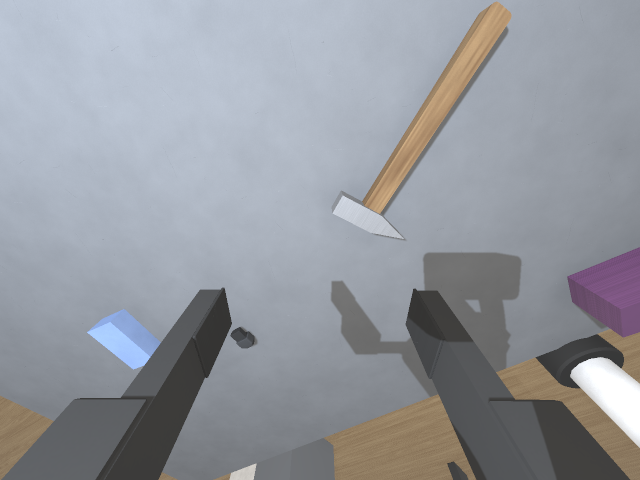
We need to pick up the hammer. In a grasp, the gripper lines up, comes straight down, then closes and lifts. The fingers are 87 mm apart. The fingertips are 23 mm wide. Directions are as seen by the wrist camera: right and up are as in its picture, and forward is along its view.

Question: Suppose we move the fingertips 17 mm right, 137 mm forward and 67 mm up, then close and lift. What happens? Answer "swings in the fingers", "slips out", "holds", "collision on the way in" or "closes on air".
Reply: collision on the way in
